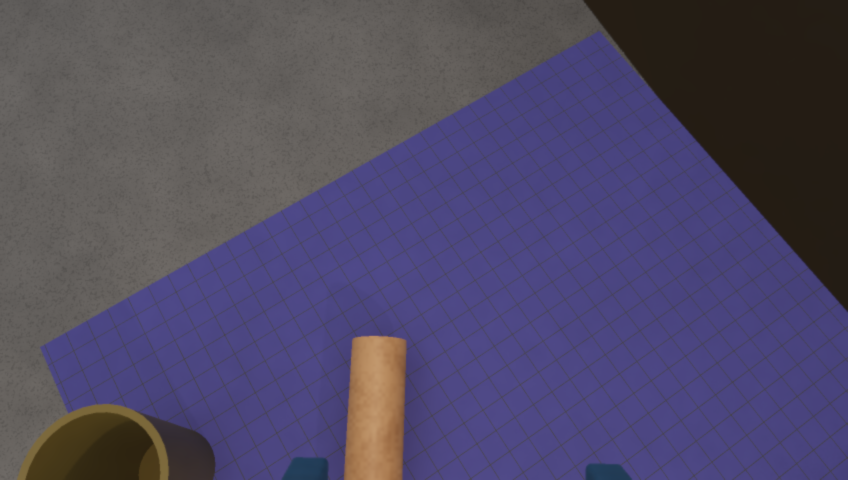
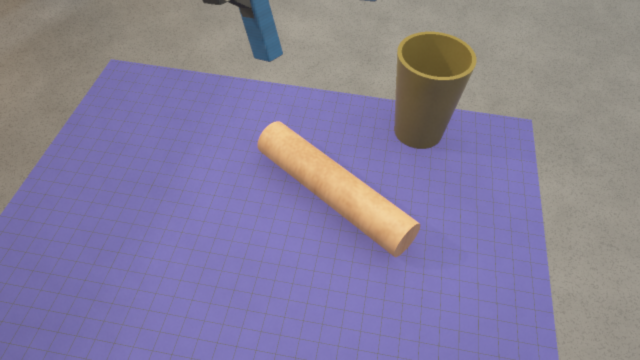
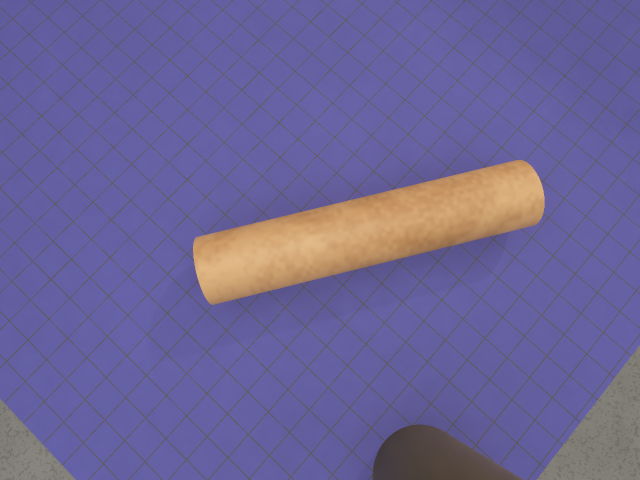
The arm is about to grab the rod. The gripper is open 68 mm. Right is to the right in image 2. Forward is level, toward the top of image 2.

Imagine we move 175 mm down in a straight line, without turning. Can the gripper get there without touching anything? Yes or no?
No
